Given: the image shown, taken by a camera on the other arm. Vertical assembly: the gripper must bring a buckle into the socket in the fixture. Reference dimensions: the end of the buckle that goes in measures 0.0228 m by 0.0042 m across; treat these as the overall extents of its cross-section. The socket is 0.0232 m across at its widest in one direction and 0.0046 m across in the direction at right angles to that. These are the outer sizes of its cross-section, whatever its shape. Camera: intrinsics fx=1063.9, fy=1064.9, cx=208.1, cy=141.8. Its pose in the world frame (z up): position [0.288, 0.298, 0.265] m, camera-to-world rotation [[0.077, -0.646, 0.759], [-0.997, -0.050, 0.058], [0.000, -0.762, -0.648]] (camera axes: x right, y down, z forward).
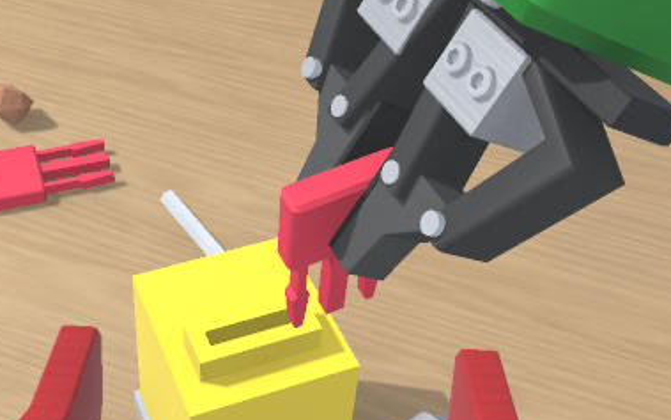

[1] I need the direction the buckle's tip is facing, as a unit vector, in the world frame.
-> [0.16, -0.01, -0.99]
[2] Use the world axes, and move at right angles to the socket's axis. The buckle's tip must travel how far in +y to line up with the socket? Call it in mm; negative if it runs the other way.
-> 18
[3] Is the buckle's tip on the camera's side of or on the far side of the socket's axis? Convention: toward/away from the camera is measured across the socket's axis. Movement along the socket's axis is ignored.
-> camera's side
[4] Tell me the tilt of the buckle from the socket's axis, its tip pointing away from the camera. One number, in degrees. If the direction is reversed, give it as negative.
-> 9
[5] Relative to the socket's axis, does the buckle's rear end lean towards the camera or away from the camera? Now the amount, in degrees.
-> 9 degrees towards
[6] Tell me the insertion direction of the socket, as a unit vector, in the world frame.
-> [0.00, 0.00, -1.00]
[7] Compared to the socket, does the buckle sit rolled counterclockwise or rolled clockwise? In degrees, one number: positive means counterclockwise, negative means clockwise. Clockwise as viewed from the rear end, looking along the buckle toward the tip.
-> 4
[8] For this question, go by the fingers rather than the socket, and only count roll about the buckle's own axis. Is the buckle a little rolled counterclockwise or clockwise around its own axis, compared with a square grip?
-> counterclockwise
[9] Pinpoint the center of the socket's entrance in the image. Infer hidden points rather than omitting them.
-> (252, 326)
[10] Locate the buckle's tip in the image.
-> (330, 305)
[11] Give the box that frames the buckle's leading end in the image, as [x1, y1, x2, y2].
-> [286, 282, 374, 328]
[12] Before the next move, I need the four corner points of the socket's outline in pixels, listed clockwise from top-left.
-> (204, 331), (292, 306), (300, 320), (210, 346)
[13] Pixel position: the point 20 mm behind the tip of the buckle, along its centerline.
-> (336, 255)
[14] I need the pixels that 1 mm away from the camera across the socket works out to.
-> 3.2
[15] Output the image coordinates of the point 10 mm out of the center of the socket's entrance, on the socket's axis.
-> (253, 298)
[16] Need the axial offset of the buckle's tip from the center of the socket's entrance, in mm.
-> 14
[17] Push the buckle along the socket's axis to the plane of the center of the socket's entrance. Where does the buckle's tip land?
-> (326, 343)
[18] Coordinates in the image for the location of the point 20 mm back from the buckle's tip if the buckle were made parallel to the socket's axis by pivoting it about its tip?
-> (337, 244)
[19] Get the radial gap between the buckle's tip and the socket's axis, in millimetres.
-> 18
